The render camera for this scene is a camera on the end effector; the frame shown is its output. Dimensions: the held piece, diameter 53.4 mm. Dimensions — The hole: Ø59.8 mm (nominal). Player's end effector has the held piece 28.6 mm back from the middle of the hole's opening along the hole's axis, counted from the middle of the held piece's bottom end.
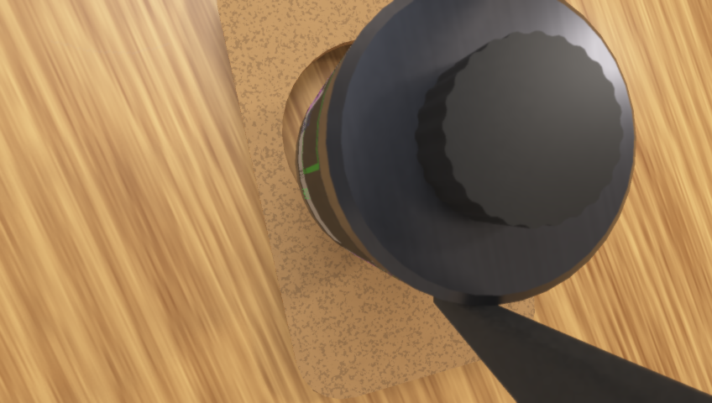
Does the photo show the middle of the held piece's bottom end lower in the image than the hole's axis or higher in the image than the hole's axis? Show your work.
Leading end at [395, 161], hole at [377, 133]
Gap along the axis ≈ 28.6 mm
Pushed straight in, it lands at [371, 166]
Its miss has a component of 33.8 px toward the bottom of the picture
Scale that way ≈ 3.17 px/mm
Offset = 33.8 / 3.17 = 10.7 mm
Answer: lower
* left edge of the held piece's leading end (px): [302, 160]
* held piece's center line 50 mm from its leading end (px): [473, 143]
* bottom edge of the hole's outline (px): [377, 227]
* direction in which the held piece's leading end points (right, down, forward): [-0.20, -0.02, 0.98]
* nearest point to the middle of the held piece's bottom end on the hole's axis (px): [402, 121]
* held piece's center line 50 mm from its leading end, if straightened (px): [473, 143]
